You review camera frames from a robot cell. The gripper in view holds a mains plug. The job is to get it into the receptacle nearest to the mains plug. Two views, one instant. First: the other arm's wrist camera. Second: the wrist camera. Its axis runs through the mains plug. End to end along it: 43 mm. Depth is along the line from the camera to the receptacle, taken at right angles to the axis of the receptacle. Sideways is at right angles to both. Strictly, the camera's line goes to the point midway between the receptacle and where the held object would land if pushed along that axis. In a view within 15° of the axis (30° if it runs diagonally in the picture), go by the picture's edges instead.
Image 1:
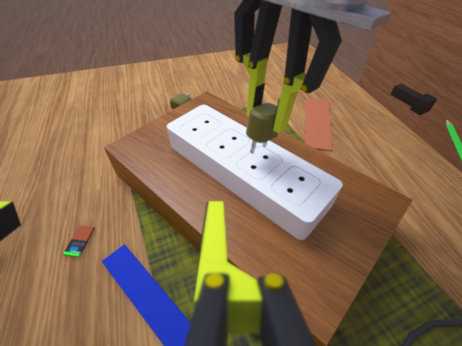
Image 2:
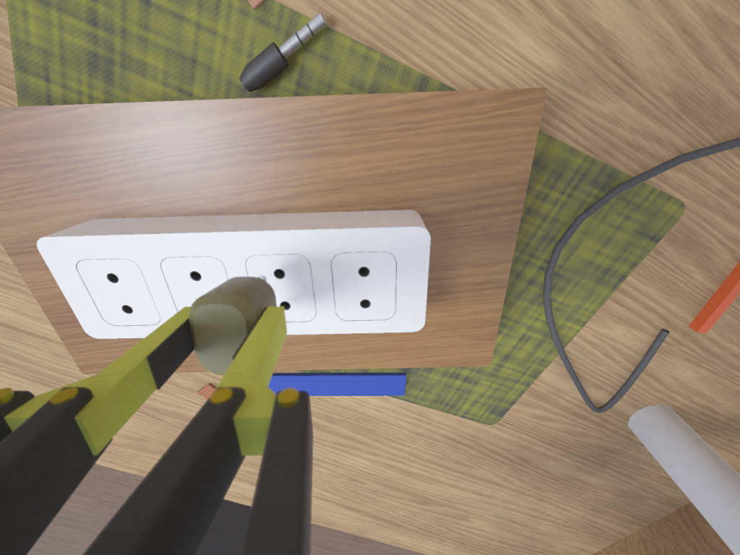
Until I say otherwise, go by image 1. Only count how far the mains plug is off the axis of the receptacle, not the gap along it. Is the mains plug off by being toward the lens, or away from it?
Away from the lens, 5 mm.

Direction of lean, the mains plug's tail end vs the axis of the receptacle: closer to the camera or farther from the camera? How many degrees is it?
10 degrees farther

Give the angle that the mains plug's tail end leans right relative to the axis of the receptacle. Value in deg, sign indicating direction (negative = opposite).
+6

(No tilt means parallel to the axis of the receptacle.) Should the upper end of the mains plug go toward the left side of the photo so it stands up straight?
Yes

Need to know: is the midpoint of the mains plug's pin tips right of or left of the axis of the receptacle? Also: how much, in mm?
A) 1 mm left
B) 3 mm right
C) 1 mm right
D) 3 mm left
D
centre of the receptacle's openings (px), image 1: (259, 162)
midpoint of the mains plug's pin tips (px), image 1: (258, 149)
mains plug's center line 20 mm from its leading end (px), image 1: (262, 131)
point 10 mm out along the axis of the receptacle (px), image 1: (260, 154)
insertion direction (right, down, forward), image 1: [0.00, 0.67, 0.74]
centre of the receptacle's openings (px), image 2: (282, 290)
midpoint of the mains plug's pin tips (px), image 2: (264, 298)
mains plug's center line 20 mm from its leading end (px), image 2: (247, 314)
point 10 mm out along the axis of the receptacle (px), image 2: (277, 300)
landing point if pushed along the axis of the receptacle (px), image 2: (271, 286)
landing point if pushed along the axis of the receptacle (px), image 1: (257, 158)

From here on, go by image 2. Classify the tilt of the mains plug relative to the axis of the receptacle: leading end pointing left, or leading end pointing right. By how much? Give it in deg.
7 degrees right
